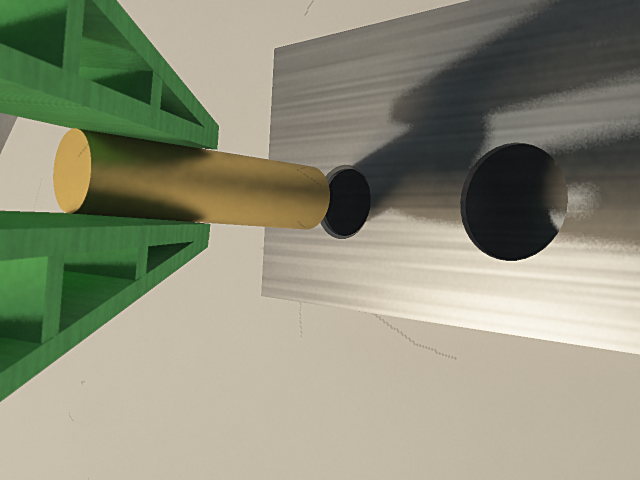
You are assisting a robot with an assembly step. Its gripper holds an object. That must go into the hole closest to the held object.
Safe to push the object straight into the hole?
Yes. It's lined up and straight, so guide it straight in.
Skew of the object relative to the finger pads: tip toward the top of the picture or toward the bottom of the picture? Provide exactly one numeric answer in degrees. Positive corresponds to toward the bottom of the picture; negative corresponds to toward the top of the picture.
0
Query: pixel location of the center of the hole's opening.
x=342, y=201
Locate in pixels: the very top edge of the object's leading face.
x=310, y=166
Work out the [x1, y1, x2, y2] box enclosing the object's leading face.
[286, 166, 329, 229]
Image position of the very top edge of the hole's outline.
x=346, y=167
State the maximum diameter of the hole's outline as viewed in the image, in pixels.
68
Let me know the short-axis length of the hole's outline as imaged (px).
49
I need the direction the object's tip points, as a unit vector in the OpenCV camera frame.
[0.71, 0.03, 0.71]
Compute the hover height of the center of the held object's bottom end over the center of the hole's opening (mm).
9.6
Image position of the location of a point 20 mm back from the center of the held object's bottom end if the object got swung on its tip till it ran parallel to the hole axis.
x=214, y=187
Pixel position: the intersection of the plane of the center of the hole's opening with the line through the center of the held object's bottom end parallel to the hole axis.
x=344, y=202
